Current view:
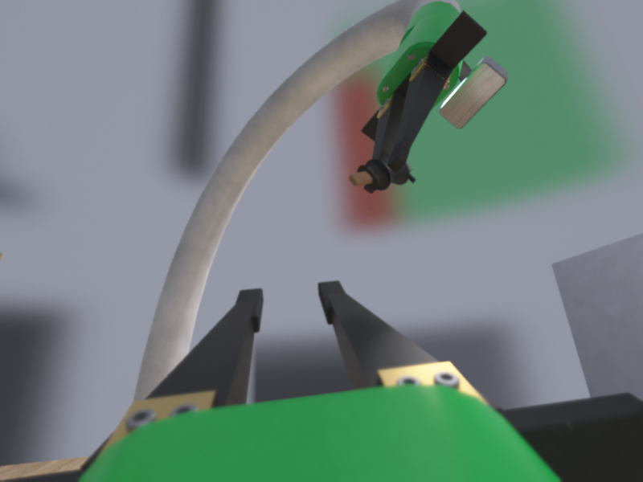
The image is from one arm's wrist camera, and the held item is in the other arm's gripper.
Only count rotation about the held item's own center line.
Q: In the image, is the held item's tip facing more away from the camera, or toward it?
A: Toward
